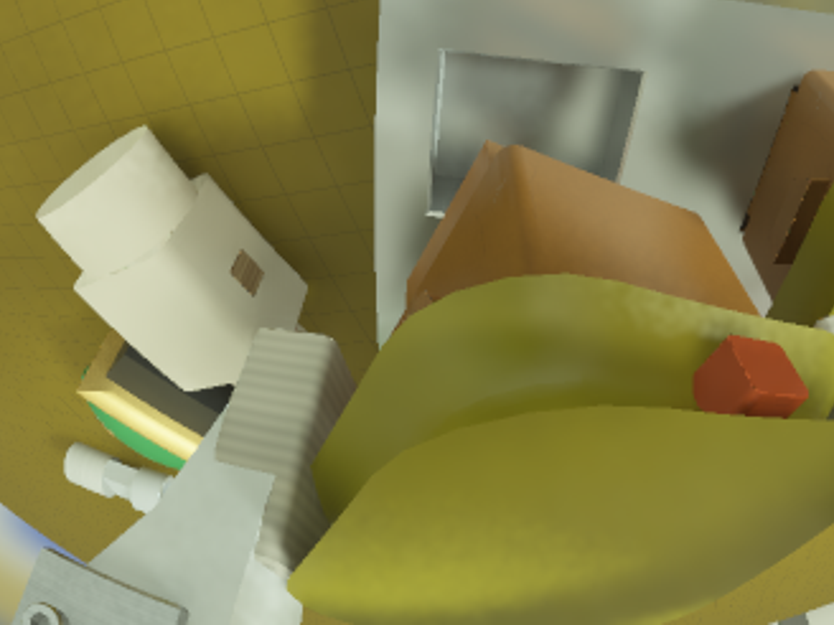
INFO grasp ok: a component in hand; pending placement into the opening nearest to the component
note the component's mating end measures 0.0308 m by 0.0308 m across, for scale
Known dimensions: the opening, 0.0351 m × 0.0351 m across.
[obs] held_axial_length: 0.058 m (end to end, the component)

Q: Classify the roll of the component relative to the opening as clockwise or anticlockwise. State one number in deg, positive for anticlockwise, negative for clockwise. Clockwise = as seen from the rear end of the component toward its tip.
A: -20
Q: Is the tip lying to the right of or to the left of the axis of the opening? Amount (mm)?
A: 1.5 mm left
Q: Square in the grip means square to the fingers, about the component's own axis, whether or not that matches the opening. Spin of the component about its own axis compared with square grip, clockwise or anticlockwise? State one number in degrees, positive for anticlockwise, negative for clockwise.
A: -30
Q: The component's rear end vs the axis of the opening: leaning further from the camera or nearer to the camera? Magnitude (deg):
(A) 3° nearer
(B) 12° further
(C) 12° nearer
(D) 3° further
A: A
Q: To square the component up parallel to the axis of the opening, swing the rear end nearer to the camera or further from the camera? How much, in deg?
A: 3° further
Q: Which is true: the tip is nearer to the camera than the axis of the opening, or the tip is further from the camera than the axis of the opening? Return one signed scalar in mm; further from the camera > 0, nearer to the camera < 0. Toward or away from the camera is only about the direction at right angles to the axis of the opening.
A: 7.4
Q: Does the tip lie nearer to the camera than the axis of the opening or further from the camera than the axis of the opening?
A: further
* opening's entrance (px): [530, 149]
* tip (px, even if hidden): [528, 241]
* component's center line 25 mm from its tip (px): [550, 352]
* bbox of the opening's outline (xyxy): [429, 52, 643, 227]
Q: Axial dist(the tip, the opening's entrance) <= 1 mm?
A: no
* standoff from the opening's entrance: 16.6 mm
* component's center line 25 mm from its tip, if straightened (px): [537, 360]
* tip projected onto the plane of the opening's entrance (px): [525, 182]
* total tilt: 5°
